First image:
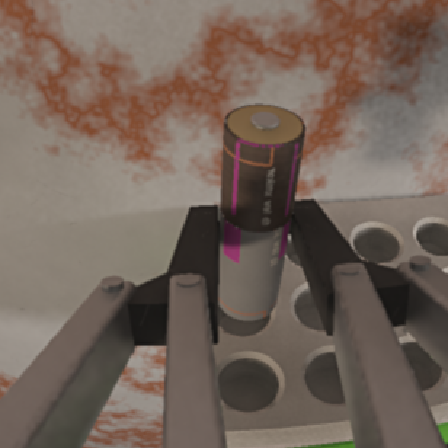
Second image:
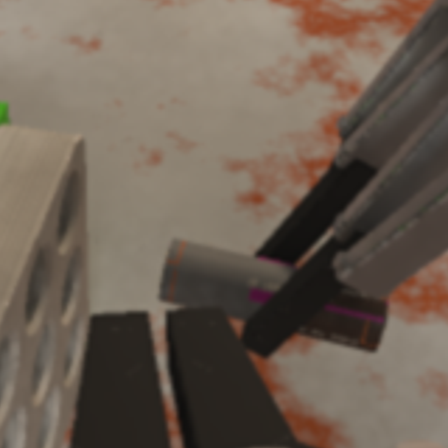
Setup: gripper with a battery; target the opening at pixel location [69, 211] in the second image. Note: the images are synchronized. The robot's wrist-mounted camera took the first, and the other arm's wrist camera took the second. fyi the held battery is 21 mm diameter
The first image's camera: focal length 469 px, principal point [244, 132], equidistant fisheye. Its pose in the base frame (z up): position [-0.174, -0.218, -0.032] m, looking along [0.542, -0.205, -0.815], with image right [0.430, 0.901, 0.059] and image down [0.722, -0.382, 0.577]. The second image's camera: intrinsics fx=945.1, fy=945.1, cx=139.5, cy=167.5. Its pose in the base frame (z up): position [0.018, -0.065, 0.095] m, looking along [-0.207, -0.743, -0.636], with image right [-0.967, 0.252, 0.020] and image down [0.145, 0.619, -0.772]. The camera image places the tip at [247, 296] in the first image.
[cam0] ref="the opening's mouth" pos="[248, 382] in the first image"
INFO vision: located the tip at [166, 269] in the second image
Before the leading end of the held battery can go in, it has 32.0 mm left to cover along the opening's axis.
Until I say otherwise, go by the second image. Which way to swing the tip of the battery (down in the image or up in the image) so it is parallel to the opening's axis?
down
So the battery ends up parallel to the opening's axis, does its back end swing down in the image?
no
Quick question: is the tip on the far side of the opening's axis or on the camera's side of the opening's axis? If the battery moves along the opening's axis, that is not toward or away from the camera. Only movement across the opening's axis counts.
far side
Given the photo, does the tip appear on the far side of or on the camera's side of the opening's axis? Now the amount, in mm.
far side, 12.7 mm
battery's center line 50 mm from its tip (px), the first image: [258, 185]
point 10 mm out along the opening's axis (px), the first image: [248, 371]
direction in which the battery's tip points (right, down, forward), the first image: [-0.06, 0.85, 0.53]
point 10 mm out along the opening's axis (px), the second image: [100, 216]
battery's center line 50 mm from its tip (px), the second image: [318, 305]
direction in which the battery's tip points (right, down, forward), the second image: [-0.97, -0.21, 0.15]
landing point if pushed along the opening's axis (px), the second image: [70, 253]
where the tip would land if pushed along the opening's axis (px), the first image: [245, 341]
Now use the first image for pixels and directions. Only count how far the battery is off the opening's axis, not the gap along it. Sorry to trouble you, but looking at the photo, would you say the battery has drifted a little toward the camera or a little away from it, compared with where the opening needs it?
away
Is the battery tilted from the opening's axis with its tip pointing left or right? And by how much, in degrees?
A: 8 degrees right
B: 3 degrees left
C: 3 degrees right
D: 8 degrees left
B
